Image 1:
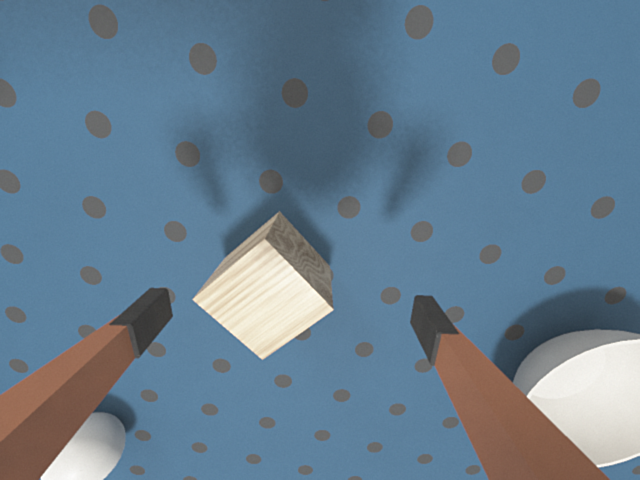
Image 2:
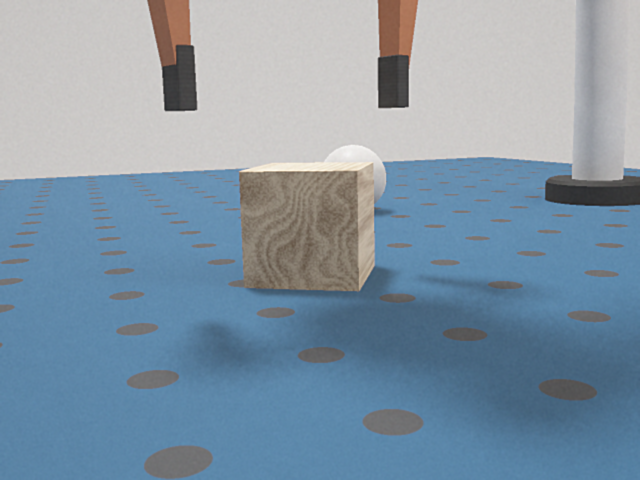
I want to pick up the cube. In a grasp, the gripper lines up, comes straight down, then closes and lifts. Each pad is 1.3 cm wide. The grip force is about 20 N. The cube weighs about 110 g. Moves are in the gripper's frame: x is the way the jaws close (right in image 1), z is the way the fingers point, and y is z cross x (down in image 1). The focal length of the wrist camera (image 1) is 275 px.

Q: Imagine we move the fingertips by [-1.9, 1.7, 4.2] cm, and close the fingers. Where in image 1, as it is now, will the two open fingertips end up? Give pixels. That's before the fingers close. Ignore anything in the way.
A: [178, 287] and [354, 292]

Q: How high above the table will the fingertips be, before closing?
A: 4.3 cm

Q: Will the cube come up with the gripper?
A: Yes

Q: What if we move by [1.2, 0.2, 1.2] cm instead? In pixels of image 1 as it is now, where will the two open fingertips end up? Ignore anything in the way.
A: [208, 293] and [426, 299]

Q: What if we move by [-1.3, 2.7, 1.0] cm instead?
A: [163, 335] and [373, 341]
